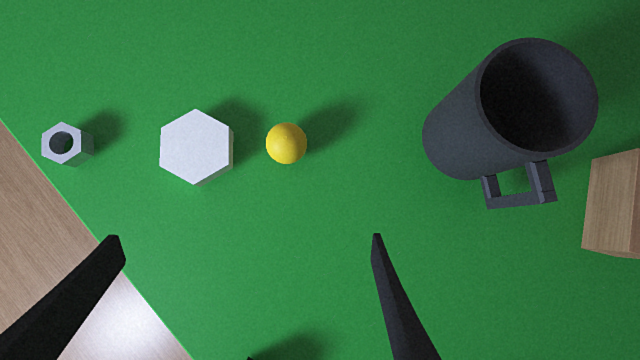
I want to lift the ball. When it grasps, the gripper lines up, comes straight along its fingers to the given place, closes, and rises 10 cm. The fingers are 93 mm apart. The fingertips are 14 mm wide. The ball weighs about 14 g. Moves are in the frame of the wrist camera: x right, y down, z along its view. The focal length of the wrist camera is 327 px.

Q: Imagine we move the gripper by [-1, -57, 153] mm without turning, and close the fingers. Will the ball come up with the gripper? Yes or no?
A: Yes
